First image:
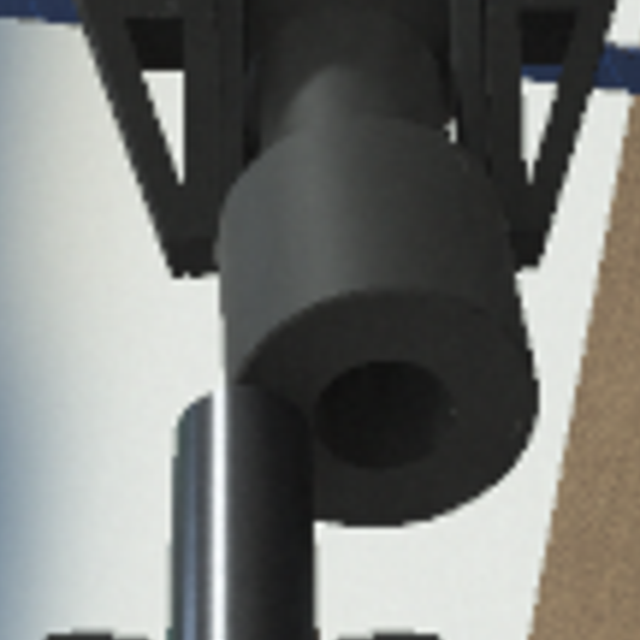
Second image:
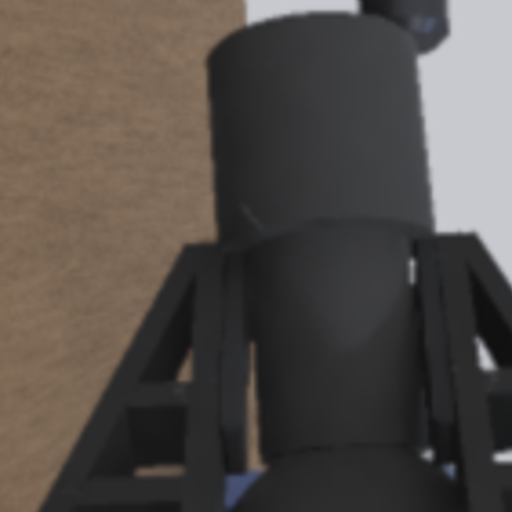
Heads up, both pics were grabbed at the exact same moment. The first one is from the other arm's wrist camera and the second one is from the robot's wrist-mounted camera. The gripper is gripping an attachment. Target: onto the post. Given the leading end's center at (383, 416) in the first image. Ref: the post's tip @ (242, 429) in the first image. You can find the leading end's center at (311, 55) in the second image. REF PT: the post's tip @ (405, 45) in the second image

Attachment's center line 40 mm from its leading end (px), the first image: (339, 74)
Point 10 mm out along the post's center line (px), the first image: (242, 334)
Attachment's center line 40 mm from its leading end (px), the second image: (347, 488)
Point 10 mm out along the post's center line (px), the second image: (411, 146)
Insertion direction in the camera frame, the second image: [-0.04, -0.95, 0.30]
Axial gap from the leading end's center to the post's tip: 1 mm
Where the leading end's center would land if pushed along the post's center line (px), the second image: (310, 48)
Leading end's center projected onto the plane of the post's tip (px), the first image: (384, 423)
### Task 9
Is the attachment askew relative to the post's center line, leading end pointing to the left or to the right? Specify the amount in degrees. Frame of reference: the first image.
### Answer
Right, 2°
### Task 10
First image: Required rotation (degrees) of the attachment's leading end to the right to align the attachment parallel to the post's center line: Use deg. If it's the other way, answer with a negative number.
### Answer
-2
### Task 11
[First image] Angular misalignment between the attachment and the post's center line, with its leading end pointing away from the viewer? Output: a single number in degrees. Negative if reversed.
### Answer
1
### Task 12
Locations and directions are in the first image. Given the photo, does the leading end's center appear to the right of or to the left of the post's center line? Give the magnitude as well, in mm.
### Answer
Right, 9 mm
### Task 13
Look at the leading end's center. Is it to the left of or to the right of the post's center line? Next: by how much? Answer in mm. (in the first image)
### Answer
Right, 9 mm
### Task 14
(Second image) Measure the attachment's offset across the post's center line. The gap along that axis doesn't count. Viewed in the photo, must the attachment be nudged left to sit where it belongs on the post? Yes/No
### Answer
No
